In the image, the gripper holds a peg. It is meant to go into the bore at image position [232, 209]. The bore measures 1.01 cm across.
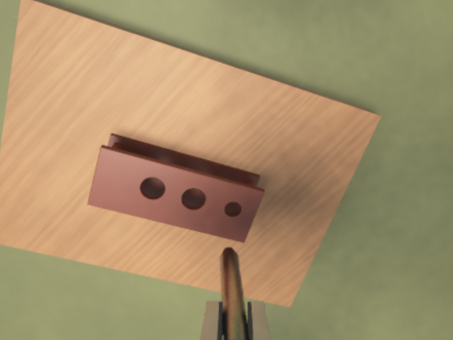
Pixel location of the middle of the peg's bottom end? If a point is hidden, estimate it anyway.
(228, 251)
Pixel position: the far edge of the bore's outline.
(233, 216)
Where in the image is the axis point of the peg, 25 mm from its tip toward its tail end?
(231, 285)
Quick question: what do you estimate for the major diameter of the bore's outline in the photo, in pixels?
17
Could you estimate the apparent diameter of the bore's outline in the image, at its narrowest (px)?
15
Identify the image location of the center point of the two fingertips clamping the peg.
(235, 313)
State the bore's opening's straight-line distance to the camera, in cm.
21.4 cm
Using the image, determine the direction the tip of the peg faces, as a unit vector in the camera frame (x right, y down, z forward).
[-0.07, -0.34, 0.94]
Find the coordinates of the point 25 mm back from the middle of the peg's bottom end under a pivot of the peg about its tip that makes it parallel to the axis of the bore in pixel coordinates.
(231, 285)
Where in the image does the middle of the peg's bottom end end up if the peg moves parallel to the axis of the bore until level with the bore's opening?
(225, 221)
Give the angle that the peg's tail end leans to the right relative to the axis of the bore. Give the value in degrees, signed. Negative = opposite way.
0
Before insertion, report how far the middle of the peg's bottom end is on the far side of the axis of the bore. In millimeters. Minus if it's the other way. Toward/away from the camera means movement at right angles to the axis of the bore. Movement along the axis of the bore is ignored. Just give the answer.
+7.5
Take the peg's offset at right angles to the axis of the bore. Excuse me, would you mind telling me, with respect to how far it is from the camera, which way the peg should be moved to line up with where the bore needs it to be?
Nearer the camera
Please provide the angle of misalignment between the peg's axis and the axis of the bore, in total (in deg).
0
